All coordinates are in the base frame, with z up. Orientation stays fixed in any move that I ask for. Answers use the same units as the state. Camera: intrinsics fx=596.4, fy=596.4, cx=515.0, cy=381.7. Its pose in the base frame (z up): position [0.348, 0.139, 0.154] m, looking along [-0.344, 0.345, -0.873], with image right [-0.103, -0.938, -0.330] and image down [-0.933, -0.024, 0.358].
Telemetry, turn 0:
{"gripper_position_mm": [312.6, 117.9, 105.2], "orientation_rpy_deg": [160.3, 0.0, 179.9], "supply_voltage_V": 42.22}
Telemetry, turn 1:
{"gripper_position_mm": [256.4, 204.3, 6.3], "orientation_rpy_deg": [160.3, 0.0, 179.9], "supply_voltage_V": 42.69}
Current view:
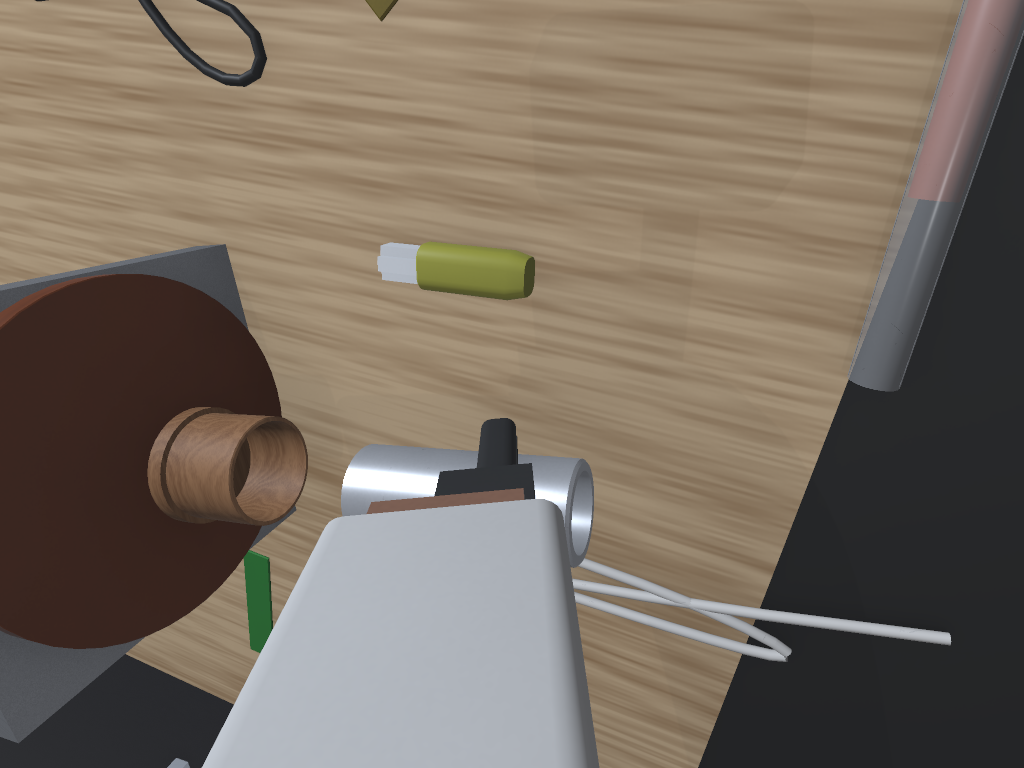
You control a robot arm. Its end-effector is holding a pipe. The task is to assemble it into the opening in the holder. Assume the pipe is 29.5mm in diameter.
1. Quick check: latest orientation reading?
[160.3, 0.0, 179.9]
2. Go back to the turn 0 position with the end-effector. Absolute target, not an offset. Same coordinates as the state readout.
[312.6, 117.9, 105.2]
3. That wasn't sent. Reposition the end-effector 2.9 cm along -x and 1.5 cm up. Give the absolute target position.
[227.4, 204.3, 21.3]
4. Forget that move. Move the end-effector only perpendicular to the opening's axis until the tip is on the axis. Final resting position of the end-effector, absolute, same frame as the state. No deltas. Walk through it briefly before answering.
Now at [256.4, 204.3, 6.3]
Move by [2.6, 0.0, -2.3]
x: 256.4 + 2.6 = 259.0
y: 204.3 + 0.0 = 204.3
z: 6.3 - 2.3 = 4.0
Final answer: [259.0, 204.3, 4.0]
